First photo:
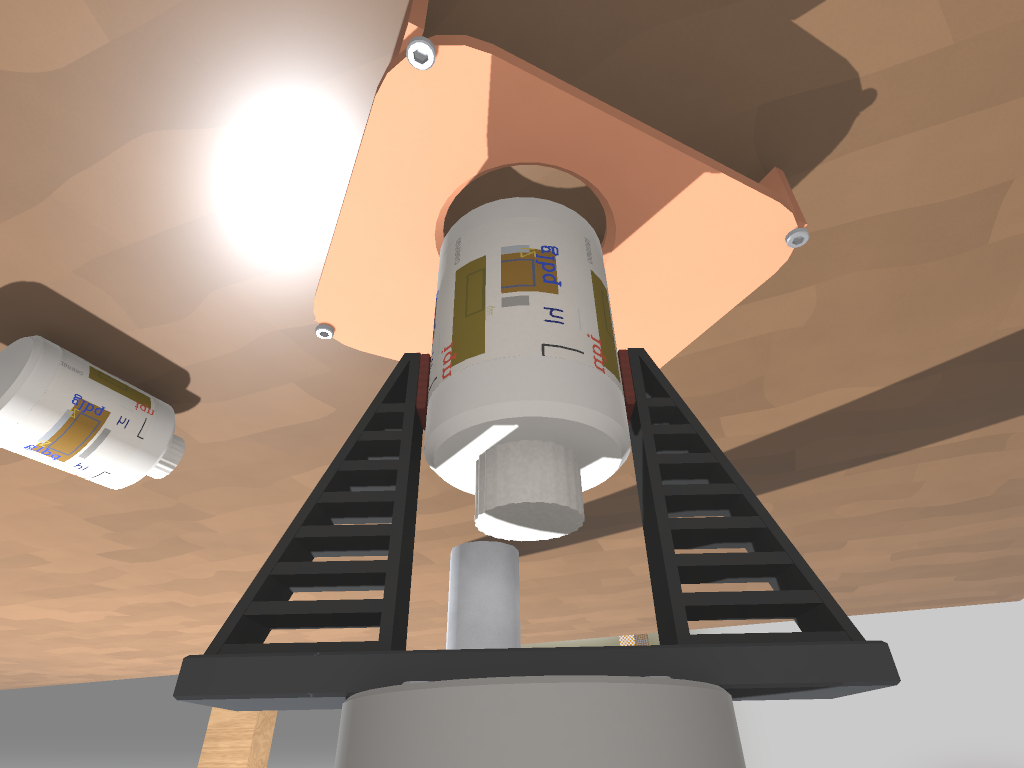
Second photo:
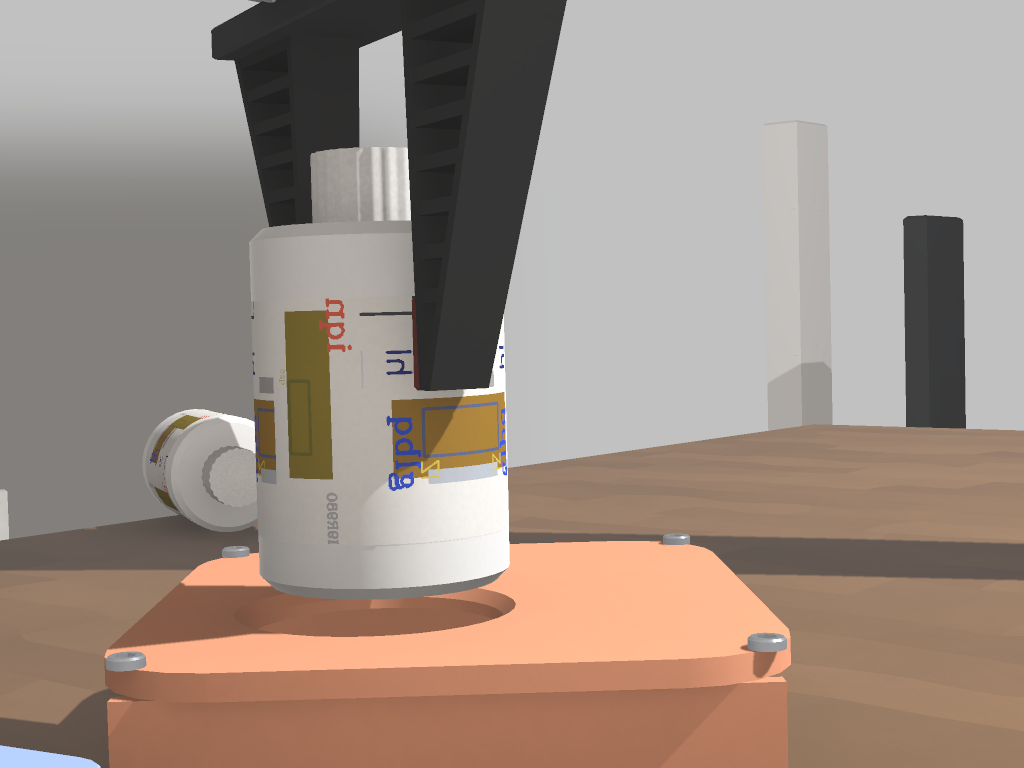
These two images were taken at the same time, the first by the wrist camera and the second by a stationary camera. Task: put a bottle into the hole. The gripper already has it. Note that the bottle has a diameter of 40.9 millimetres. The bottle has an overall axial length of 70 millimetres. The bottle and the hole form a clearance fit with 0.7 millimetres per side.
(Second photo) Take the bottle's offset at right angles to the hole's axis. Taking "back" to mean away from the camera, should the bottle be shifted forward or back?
back
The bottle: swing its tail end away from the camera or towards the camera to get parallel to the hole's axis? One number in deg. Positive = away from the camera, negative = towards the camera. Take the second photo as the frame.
0
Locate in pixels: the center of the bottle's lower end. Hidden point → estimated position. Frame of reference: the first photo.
(520, 259)
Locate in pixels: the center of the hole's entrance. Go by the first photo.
(525, 242)
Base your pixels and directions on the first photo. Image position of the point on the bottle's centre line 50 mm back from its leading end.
(526, 431)
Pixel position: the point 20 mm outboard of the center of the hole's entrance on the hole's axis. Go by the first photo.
(527, 300)
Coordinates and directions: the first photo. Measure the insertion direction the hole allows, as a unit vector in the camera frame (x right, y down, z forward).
[-0.01, -0.83, 0.55]
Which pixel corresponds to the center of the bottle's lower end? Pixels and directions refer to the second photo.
(385, 579)
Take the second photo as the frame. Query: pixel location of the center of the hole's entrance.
(375, 607)
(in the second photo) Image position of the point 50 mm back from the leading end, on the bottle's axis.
(377, 274)
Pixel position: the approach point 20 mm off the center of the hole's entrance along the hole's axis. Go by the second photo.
(372, 486)
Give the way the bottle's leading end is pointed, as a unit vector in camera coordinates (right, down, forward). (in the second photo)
[0.03, 1.00, 0.04]
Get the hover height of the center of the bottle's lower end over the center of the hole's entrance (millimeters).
5 mm
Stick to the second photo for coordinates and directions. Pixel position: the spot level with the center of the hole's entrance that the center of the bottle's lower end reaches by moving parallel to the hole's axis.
(386, 608)
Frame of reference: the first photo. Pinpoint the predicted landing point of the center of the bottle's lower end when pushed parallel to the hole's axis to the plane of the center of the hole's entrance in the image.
(520, 246)
